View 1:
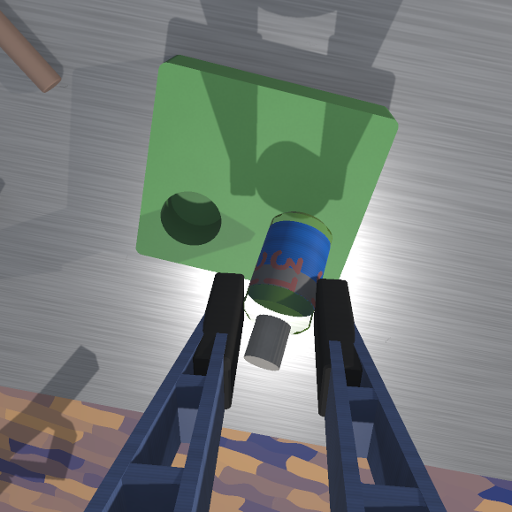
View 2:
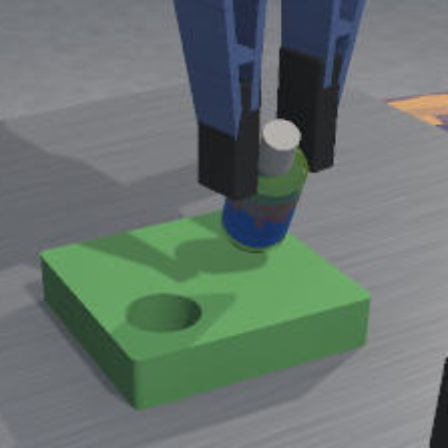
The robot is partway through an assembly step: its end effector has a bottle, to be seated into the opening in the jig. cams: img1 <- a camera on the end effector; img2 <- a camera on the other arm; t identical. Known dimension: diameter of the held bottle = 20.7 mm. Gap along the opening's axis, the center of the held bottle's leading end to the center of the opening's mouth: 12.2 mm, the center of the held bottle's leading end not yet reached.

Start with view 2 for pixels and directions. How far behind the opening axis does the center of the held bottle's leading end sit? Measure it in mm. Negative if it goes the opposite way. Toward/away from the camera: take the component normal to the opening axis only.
31.1

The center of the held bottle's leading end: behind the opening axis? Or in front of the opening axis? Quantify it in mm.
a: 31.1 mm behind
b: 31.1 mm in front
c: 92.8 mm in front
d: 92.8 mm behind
a

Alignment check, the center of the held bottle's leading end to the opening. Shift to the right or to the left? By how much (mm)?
26.7 mm left

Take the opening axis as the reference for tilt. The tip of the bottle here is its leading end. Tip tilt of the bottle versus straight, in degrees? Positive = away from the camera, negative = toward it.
+31°

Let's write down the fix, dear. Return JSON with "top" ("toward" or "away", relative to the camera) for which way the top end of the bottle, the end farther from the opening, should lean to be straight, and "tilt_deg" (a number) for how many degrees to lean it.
{"top": "away", "tilt_deg": 31}

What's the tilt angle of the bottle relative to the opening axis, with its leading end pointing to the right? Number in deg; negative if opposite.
-7

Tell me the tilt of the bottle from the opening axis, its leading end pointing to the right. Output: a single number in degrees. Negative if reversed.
-7
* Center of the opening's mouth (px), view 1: (190, 219)
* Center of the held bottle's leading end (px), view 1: (302, 226)
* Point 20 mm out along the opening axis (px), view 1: (178, 248)
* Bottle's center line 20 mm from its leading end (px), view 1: (286, 280)
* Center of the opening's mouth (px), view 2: (163, 312)
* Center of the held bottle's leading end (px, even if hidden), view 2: (252, 227)
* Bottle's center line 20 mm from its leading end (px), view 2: (264, 190)
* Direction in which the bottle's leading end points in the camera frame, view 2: [-0.09, 0.40, 0.91]
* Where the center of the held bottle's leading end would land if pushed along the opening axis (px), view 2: (251, 263)
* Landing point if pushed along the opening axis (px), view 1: (302, 209)

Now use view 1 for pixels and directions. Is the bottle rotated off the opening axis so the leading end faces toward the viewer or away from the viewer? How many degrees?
31° toward

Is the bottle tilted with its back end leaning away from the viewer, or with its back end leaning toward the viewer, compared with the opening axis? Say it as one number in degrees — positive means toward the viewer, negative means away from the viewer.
-31
